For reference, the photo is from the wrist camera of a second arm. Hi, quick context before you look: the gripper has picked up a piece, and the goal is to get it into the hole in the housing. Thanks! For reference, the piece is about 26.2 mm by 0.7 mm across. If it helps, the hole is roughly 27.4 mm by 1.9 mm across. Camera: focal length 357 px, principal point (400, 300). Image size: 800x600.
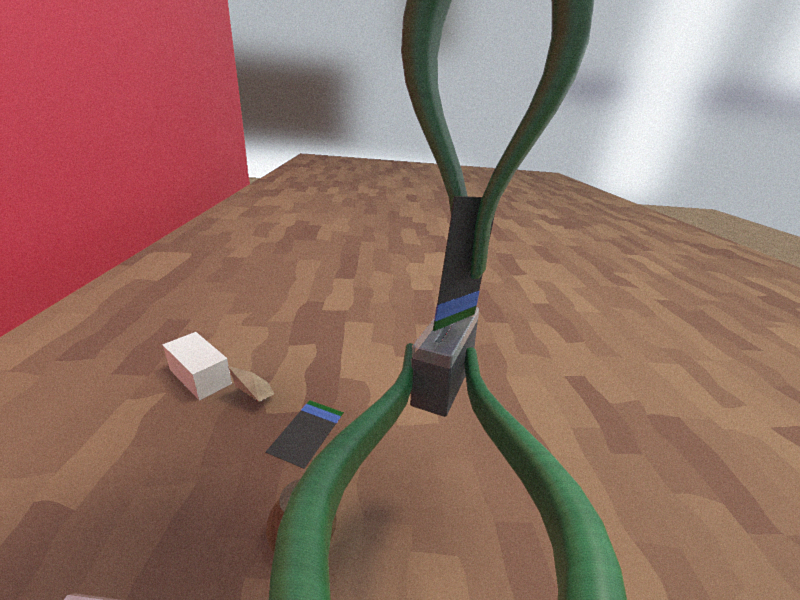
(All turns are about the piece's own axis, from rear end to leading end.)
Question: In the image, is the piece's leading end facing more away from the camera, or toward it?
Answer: away
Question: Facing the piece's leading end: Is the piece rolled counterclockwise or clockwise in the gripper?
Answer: counterclockwise
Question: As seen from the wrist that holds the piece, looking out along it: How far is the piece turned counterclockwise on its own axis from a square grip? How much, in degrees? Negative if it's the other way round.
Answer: -19
